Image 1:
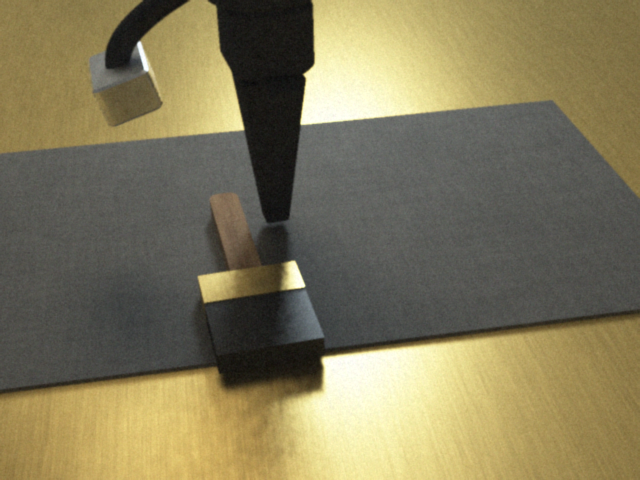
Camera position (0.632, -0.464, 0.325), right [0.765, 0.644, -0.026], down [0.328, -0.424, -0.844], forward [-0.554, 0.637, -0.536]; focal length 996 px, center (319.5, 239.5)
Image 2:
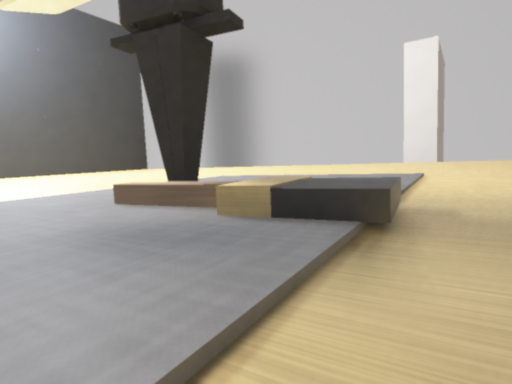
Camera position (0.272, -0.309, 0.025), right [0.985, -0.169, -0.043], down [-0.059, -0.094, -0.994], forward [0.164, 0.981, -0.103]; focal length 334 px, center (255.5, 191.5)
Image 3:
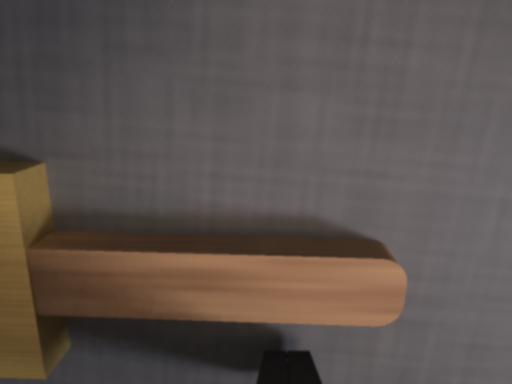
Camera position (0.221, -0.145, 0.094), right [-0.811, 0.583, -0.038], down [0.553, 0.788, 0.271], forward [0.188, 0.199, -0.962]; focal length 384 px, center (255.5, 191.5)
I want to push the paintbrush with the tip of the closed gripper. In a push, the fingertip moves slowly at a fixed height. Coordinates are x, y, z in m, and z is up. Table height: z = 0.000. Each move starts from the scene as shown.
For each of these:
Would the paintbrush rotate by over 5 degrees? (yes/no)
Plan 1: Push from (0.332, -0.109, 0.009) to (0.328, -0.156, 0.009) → yes
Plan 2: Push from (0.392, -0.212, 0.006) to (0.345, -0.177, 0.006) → no
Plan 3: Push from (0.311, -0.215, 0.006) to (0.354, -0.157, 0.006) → yes
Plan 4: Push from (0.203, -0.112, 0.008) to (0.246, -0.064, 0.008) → yes
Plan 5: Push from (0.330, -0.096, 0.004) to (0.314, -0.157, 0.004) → yes
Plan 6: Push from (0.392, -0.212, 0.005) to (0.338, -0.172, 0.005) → no
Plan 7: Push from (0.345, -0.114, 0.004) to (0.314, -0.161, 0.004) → yes
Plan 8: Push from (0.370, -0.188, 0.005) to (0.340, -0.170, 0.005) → no
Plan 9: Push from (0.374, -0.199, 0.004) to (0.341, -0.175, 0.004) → no
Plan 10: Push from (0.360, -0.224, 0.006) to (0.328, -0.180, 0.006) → no
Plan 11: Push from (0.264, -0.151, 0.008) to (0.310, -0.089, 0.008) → yes
